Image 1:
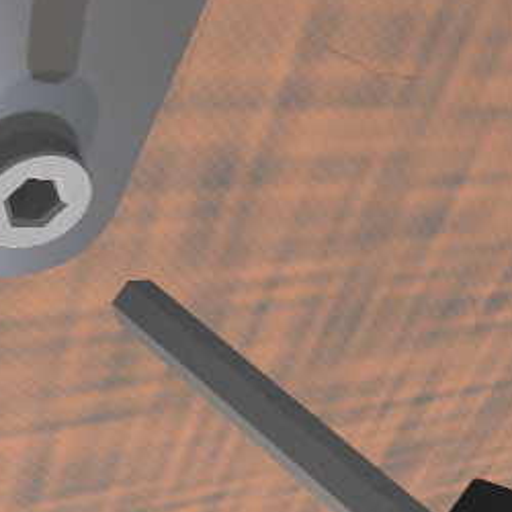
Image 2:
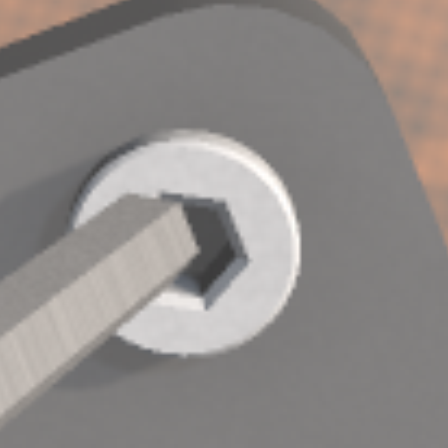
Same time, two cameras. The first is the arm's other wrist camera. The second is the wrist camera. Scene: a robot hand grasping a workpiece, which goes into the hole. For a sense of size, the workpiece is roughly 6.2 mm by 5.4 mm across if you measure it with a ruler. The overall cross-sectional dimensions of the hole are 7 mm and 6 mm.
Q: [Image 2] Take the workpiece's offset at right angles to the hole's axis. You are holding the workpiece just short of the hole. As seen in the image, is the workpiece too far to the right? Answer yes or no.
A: No

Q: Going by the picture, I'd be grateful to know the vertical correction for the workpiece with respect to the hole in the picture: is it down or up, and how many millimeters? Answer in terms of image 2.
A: Down, 4 mm

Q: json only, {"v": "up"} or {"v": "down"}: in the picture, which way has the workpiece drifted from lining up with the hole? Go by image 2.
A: {"v": "up"}

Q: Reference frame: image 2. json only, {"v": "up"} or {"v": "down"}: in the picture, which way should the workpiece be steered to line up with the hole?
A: {"v": "down"}

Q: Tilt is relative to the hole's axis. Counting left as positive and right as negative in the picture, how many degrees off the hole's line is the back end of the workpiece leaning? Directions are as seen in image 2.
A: 15°

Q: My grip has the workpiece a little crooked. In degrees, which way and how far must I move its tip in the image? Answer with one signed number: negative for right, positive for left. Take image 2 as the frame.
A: 15°

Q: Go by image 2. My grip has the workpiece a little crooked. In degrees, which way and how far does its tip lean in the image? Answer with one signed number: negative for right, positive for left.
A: -15°
